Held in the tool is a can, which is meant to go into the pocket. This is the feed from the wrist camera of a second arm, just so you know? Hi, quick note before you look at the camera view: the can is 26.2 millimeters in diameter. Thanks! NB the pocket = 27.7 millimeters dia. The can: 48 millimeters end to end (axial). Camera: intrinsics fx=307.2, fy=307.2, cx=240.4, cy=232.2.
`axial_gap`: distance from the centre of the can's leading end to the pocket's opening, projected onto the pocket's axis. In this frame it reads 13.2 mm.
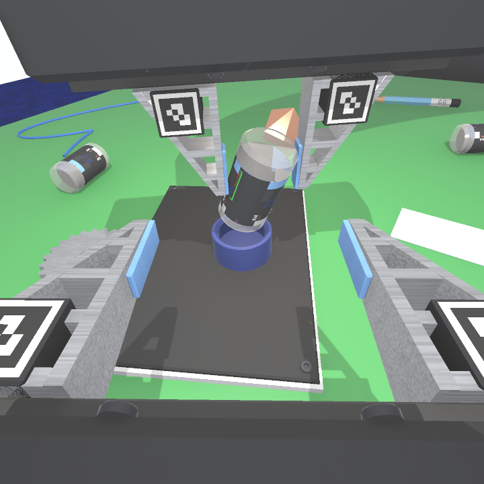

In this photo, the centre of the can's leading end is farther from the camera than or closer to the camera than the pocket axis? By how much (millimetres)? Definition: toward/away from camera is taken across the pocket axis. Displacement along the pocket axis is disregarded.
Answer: 4 mm closer
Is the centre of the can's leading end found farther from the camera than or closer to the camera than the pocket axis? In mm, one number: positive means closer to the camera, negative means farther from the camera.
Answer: 4
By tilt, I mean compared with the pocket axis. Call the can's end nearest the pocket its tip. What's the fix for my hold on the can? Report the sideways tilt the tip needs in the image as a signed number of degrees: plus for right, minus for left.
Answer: 17°
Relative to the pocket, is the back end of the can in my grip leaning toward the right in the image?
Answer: Yes
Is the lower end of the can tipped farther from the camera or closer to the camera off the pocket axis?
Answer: farther
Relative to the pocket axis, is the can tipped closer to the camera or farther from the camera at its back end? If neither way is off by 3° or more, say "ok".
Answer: closer
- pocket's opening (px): (241, 228)
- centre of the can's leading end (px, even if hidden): (241, 214)
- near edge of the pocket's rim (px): (242, 244)
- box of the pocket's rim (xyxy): [217, 214, 265, 244]
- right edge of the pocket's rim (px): (265, 227)
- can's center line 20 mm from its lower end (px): (252, 189)
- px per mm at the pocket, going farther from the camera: 1.1
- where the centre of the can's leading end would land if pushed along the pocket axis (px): (242, 233)
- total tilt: 22°
